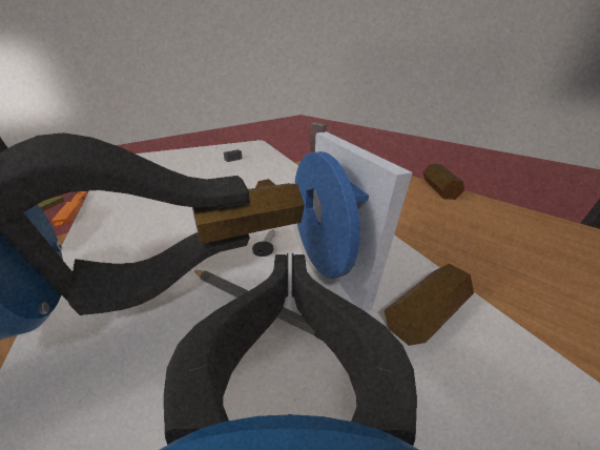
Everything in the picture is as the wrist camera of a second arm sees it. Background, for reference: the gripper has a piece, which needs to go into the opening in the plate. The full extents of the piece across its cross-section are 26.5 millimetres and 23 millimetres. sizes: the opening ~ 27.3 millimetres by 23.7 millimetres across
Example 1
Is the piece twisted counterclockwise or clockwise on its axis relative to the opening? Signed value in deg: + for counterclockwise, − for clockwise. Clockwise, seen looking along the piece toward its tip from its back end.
-11
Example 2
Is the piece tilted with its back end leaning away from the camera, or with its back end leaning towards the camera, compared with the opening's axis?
towards
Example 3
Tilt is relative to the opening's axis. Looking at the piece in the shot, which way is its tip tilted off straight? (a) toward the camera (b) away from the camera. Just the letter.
b
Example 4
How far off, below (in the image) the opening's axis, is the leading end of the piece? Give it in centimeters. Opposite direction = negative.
-0.51
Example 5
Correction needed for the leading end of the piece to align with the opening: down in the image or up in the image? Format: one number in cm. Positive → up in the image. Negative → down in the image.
-0.51
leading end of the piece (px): [294, 202]
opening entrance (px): [313, 207]
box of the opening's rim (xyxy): [305, 188, 321, 225]
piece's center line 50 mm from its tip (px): [211, 217]
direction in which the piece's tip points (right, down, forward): [0.91, -0.21, 0.36]
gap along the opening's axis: 1.30 cm
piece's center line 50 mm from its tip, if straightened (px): [211, 216]
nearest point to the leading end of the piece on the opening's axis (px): [294, 211]
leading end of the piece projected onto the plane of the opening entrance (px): [314, 199]
